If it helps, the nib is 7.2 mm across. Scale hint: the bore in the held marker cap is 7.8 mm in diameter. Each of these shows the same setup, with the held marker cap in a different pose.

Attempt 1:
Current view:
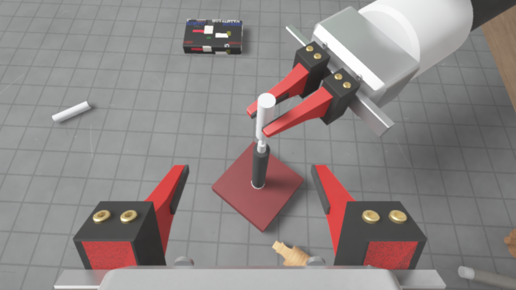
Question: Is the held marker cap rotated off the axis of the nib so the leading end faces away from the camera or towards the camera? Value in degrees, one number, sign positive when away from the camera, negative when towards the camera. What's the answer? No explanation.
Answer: 0

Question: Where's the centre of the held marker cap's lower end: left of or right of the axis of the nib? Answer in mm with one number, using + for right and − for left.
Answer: 0.0
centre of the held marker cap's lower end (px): [263, 134]

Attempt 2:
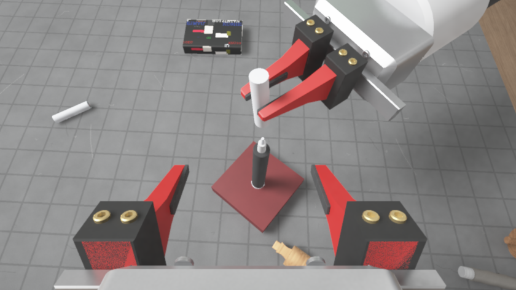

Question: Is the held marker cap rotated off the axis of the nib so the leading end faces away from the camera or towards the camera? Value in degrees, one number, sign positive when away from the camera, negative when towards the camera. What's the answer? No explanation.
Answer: -2

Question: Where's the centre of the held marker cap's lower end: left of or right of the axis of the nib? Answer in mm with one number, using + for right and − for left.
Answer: -1.4
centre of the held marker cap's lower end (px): [262, 121]

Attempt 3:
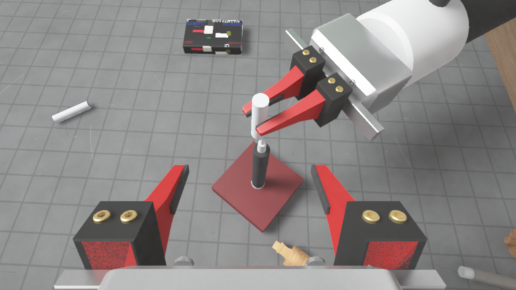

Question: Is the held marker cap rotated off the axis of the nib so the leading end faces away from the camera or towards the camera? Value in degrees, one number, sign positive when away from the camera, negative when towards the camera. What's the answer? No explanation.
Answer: 0

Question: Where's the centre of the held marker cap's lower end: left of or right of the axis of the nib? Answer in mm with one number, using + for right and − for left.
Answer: -3.8
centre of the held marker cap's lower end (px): [258, 133]

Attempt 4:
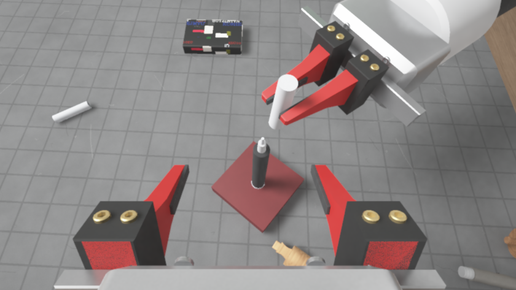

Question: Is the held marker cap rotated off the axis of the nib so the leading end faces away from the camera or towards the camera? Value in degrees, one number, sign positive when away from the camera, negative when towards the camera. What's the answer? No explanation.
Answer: 1

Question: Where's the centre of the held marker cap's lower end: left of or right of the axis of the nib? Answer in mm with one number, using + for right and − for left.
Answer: 8.2
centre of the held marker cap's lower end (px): [276, 122]

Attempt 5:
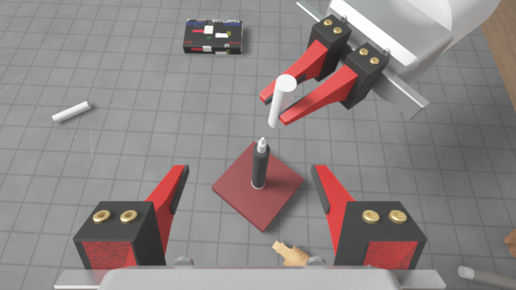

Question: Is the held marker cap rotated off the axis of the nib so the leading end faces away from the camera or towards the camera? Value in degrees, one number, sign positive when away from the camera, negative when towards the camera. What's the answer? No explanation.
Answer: 3

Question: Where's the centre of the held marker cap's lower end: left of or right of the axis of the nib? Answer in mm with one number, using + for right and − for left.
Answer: 7.9
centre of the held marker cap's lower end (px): [276, 121]

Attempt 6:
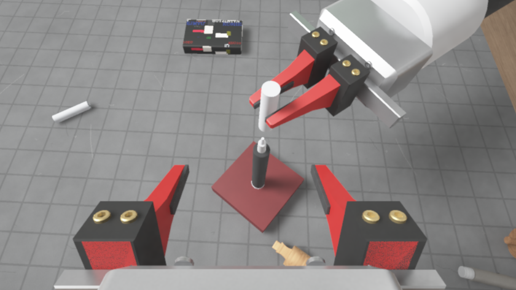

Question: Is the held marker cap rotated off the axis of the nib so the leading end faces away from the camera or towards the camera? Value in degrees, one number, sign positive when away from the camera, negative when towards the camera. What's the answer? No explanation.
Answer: 2

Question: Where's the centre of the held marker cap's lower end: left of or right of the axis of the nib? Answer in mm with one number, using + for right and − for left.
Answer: 1.3
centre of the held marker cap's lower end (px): [265, 125]

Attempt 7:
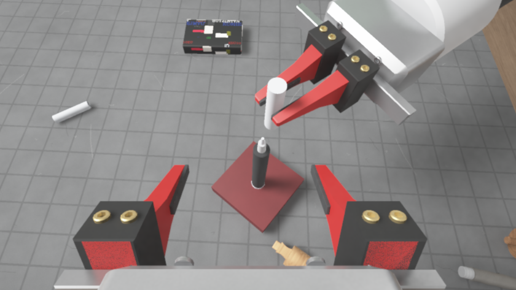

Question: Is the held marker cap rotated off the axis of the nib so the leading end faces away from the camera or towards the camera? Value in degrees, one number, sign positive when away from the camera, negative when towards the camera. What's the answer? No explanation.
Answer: 2

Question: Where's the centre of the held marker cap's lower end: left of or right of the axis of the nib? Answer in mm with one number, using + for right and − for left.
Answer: 5.2
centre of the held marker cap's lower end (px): [271, 123]

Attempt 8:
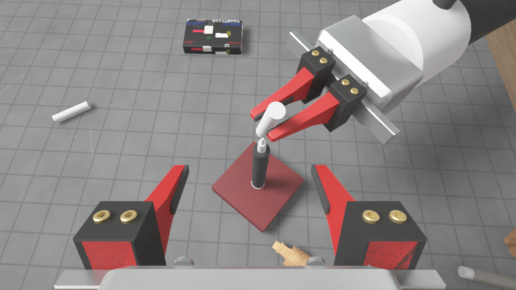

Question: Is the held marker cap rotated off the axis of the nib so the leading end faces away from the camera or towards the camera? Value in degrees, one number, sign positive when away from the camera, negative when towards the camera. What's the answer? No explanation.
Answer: 12

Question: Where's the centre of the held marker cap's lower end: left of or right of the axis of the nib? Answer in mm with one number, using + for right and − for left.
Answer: -0.2
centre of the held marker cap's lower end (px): [263, 131]
